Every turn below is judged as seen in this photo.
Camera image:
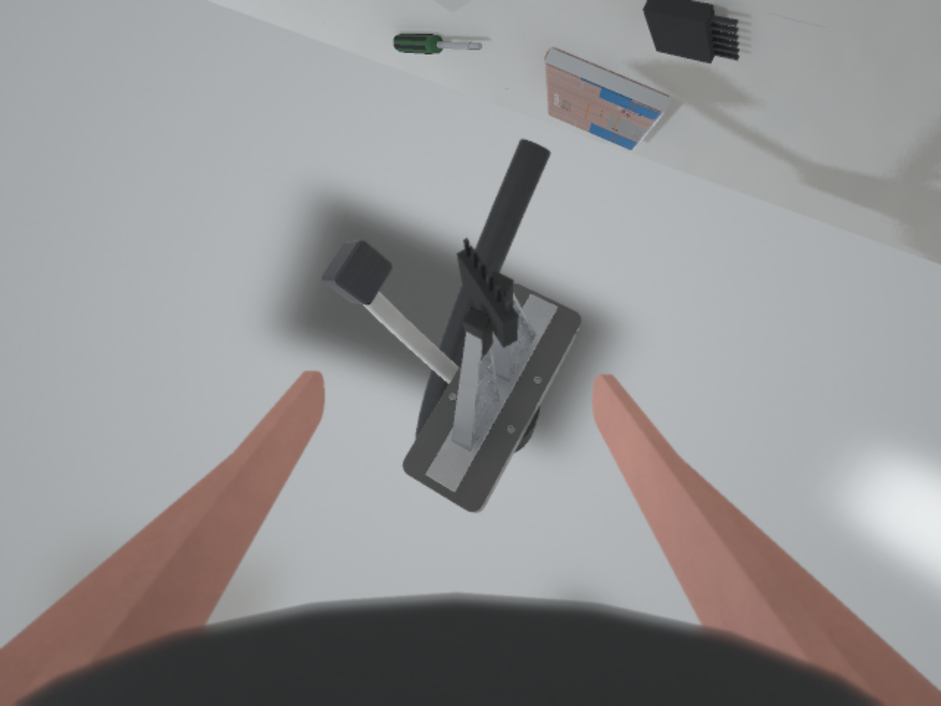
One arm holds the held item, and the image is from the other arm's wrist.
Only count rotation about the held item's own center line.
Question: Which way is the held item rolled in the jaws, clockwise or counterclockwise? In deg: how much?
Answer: clockwise, 30°
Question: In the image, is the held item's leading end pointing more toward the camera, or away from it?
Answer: toward
